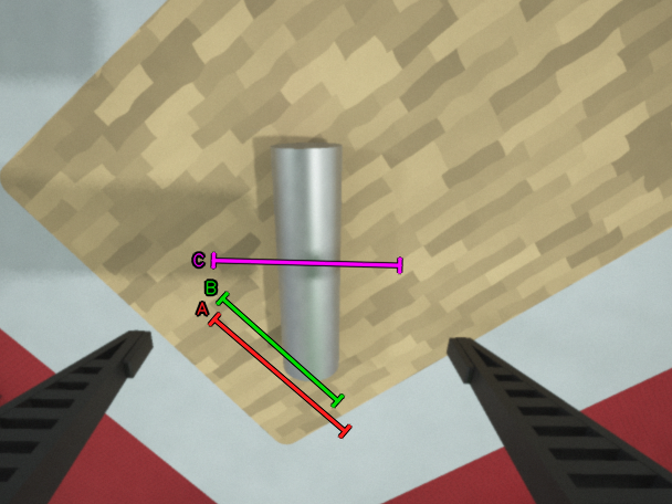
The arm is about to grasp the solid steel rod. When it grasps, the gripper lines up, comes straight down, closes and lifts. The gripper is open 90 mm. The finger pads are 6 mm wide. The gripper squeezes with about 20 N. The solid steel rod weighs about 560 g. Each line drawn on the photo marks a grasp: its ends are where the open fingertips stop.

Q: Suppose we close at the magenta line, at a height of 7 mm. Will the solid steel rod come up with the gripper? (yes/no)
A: yes
